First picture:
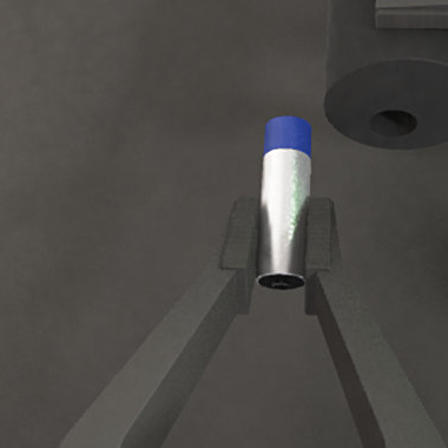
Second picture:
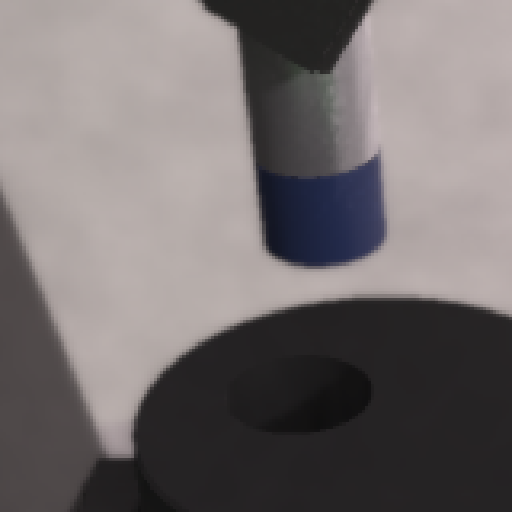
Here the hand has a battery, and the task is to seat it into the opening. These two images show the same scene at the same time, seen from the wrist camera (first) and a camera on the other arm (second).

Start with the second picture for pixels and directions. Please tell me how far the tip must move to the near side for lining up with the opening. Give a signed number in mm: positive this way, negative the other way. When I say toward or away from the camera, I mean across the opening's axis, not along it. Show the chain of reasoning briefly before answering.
The second picture: tip at (325, 240), opening at (299, 393)
The first picture: tip at (288, 127), opening at (393, 123)
Let g be the gap along the axis, d the offset away from the second picture's camera, and s the offset to the right in the second picture
s ≈ 3.8 mm
In the second picture it looks 17.4 mm out along the axis: 0.85 g + 0.53 d - 0.01 s = 17.4
In the first picture it looks -32.3 mm across the axis (right is positive): -0.99 d - 0.13 s = -32.3
Solving: g = 0.5 mm, d = 32.1 mm
Answer: 32.1
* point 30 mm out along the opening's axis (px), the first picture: (394, 211)
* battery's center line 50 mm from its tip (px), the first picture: (281, 282)
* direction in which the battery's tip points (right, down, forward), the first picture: [0.01, -0.88, 0.47]
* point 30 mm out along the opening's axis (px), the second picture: (280, 117)
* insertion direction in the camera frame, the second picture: [-0.01, 0.86, 0.51]
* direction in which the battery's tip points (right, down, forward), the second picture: [0.03, 0.85, 0.53]
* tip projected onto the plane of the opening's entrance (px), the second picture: (325, 243)
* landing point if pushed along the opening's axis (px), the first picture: (288, 125)
